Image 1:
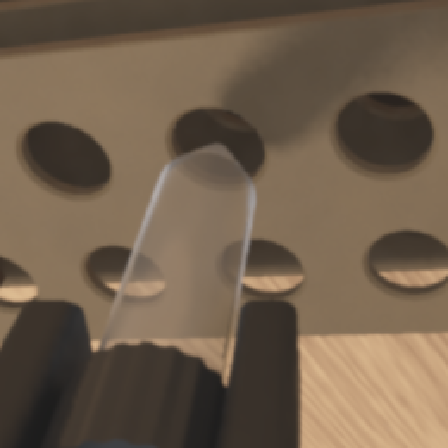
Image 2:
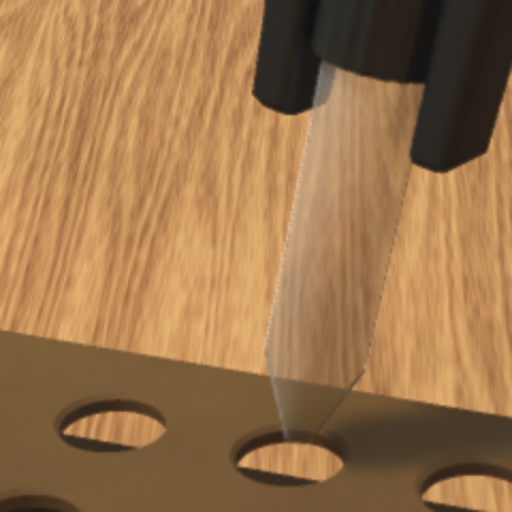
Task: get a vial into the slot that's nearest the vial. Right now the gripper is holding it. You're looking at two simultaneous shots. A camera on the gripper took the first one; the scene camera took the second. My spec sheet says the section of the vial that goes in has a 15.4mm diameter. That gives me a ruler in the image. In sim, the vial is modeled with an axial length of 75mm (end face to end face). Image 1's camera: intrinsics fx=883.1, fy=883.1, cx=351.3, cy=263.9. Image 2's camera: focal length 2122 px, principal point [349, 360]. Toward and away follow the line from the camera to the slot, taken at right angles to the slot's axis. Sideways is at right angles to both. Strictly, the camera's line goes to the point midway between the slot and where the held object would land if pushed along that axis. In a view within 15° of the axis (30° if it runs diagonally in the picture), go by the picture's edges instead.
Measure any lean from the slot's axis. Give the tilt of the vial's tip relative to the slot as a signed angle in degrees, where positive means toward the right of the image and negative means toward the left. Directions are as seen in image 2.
-12°
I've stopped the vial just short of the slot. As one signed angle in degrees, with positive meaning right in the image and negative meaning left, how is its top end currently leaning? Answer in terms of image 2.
12°
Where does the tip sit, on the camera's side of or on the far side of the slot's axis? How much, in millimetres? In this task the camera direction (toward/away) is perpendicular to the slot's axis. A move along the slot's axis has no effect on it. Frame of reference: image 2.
0.5 mm to the far side
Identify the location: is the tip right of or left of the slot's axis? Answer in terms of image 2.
Right
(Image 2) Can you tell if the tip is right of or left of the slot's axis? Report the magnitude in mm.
1.2 mm right
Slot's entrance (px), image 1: [217, 150]
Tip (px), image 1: [217, 154]
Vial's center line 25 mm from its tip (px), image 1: [196, 235]
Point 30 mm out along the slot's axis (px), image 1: [165, 271]
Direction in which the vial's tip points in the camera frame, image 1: [0.00, -0.57, 0.82]
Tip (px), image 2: [297, 438]
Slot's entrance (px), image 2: [289, 454]
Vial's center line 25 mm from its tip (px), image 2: [329, 289]
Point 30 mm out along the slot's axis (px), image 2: [286, 276]
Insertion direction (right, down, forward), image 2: [0.00, 0.87, 0.49]
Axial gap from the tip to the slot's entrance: 2.3 mm
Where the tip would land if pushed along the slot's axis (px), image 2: [297, 452]
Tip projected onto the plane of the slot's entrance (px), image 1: [220, 145]
